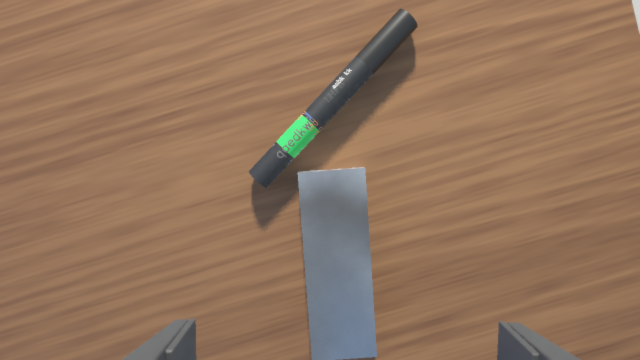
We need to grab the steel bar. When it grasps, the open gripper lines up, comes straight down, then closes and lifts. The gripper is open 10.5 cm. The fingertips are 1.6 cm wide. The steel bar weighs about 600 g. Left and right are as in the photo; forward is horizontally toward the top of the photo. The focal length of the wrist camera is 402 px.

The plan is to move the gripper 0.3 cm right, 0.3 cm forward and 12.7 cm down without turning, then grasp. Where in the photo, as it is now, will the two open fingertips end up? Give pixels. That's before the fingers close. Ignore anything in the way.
(259, 244) and (417, 245)

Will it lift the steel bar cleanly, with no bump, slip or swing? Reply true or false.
true

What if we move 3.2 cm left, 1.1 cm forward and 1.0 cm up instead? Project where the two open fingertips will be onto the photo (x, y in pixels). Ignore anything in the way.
(88, 320) and (413, 323)

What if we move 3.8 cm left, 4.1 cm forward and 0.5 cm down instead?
(90, 222) and (388, 224)

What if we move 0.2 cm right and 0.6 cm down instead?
(207, 332) and (496, 335)

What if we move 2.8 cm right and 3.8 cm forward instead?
(275, 233) and (583, 236)

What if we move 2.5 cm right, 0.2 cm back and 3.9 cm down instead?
(280, 301) and (515, 303)
